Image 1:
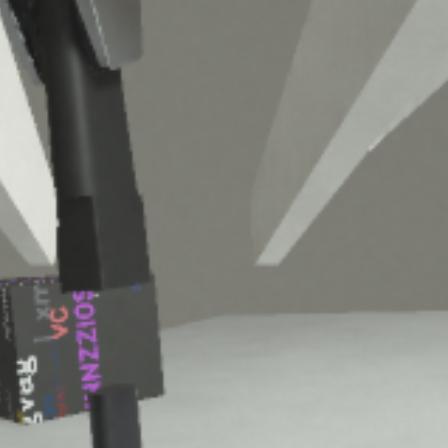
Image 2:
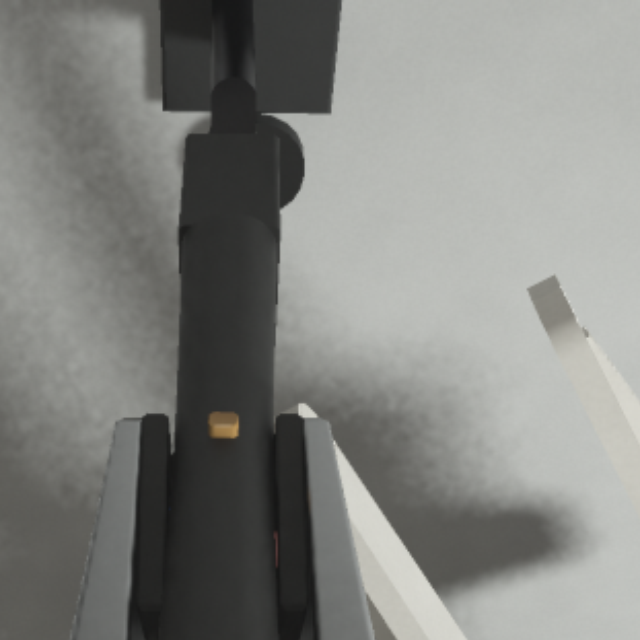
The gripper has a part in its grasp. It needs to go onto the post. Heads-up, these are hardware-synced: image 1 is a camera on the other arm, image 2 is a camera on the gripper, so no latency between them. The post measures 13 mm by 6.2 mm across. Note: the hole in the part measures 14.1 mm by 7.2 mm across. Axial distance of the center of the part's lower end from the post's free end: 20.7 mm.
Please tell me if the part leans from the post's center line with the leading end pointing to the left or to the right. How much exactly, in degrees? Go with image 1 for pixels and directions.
right, 1°
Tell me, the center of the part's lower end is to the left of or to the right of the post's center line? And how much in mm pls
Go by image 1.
right, 0.9 mm
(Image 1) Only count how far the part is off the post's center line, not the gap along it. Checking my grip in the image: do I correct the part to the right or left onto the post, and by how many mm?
Left, 0.9 mm
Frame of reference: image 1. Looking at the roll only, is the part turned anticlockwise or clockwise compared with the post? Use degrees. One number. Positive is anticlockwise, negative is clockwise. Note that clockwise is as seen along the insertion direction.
1
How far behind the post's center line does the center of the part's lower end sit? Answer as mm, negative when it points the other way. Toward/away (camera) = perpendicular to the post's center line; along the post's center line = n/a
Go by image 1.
1.8
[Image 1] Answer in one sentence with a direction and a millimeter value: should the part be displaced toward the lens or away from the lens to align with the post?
It should be displaced 1.8 mm toward the lens.
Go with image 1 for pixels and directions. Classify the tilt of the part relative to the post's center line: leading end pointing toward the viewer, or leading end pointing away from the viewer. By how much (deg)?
toward, 1°
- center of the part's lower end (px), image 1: [107, 287]
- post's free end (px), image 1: [112, 388]
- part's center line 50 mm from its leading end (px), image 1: [79, 36]
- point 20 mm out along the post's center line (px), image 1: [103, 292]
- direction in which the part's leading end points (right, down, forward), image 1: [0.10, 0.99, 0.12]
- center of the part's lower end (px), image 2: [231, 197]
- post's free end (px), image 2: [233, 122]
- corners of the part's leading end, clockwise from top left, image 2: [185, 131], [279, 132], [273, 257], [188, 256]
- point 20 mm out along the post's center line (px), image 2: [234, 207]
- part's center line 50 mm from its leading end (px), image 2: [222, 512]
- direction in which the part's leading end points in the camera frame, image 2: [0.02, -0.76, 0.65]
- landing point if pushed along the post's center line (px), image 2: [230, 108]
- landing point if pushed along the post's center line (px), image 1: [116, 387]
